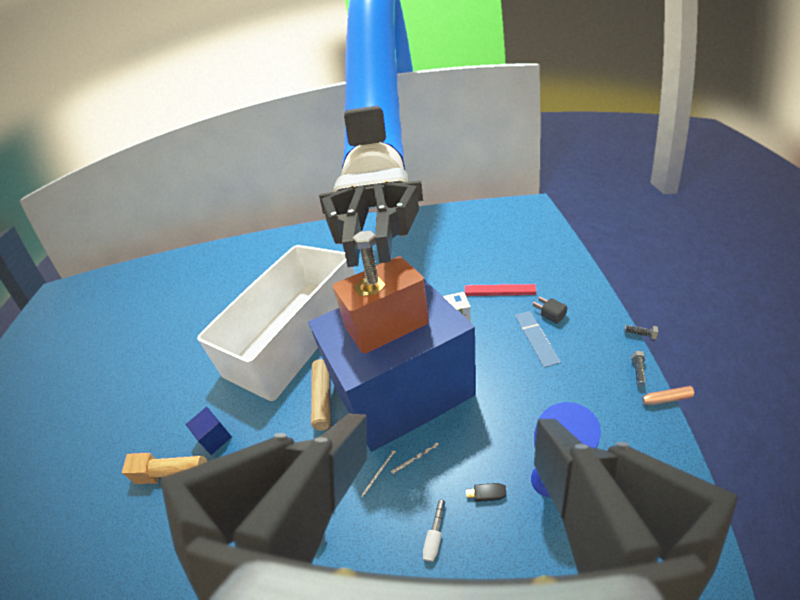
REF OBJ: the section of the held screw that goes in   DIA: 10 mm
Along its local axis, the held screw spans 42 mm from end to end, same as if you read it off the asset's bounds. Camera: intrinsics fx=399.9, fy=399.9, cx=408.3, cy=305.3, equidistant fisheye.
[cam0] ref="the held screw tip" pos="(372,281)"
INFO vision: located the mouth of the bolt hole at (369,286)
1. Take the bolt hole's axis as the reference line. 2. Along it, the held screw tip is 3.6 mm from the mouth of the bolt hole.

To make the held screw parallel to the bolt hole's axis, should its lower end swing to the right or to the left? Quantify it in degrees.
right, 2 degrees
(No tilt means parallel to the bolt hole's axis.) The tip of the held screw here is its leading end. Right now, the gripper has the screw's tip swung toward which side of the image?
Left
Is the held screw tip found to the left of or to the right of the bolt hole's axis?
right
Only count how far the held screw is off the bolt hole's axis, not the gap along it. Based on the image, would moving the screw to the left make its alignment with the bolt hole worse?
No
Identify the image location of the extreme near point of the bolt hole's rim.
(370,290)
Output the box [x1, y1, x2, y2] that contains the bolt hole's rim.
[362, 281, 376, 290]
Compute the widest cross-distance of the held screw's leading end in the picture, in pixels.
12 px
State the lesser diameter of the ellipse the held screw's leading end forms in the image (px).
7 px
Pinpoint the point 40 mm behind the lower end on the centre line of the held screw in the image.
(364,237)
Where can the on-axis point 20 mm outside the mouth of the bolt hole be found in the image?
(364,265)
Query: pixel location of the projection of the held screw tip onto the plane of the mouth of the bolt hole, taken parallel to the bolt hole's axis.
(373,285)
